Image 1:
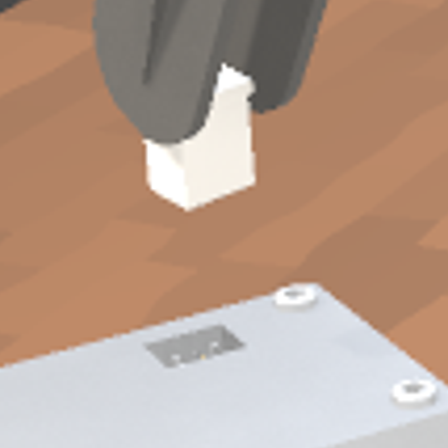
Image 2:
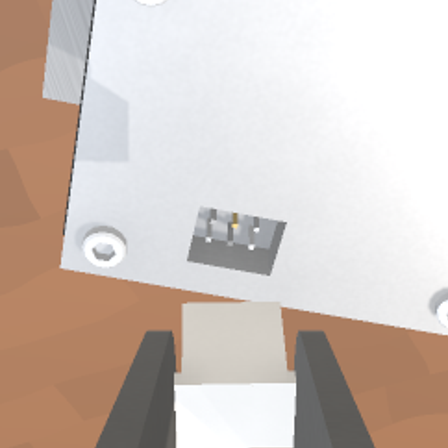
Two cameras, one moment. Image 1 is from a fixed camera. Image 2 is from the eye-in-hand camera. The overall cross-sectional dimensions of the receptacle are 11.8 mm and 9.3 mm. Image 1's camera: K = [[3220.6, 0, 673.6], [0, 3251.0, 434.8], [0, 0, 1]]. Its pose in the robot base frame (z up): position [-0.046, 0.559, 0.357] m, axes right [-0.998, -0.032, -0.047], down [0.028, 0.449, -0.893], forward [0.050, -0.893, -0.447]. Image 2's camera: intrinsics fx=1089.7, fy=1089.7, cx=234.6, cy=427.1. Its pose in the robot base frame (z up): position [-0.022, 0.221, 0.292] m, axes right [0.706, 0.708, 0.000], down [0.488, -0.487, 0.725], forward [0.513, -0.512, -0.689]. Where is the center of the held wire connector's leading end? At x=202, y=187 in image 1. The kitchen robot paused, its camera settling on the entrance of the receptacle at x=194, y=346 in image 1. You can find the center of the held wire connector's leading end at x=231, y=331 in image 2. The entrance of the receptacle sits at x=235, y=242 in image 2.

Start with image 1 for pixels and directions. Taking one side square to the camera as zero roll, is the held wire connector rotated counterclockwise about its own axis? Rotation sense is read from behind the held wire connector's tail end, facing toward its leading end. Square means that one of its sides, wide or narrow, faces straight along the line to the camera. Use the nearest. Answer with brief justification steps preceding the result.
Across its leading end, its midline runs from x=168, y=201 to x=236, y=174
Square to the camera, that would run from x=161, y=191 to x=244, y=184
So it's rolled about 34° counterclockwise
Answer: Yes
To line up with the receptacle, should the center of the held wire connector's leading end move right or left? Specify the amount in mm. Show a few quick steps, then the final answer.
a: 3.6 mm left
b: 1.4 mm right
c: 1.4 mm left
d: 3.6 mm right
Leading end at x=202, y=187, receptacle at x=194, y=346
Gap along the axis ≈ 24.8 mm
Pushed straight in, it lands at x=223, y=356
Its miss has a component of 26.6 px right
Scale that way ≈ 7.32 px/mm
Offset = 26.6 / 7.32 = 3.6 mm
Answer: a
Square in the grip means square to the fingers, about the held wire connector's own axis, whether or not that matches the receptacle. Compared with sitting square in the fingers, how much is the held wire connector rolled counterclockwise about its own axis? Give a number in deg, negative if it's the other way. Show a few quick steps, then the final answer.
Across its leading end, its midline runs from x=168, y=201 to x=236, y=174
Square in the fingers, that would run from x=169, y=201 to x=236, y=174
So it's rolled about 0°
Answer: 0
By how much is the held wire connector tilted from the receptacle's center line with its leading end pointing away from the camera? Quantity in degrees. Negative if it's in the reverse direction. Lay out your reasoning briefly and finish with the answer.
If it were straight, the held wire connector would be seen about 68° from end-on
It's seen about 63° from end-on
Its tail end leans 68 - 63 = 5° closer to the camera, so its leading end points farther from the camera
Answer: 5
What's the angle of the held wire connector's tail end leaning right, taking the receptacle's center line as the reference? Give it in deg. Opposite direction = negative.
1
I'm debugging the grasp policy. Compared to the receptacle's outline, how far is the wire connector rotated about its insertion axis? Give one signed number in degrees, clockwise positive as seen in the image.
-12°
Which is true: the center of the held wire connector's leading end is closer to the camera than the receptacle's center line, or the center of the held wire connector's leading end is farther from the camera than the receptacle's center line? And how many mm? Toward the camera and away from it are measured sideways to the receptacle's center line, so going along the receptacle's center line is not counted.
4.6 mm closer
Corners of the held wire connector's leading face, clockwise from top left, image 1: x=150, y=190, x=217, y=164, x=255, y=185, x=187, y=212
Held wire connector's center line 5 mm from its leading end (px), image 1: x=199, y=154
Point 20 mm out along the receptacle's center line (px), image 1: x=178, y=211
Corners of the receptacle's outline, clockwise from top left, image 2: x=199, y=206, x=286, y=222, x=270, y=276, x=186, y=261
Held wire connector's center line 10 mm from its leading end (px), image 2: x=233, y=385
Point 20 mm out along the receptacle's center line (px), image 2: x=236, y=341
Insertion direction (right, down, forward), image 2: [0.00, -0.72, 0.69]
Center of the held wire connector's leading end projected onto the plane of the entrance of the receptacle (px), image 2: x=231, y=206
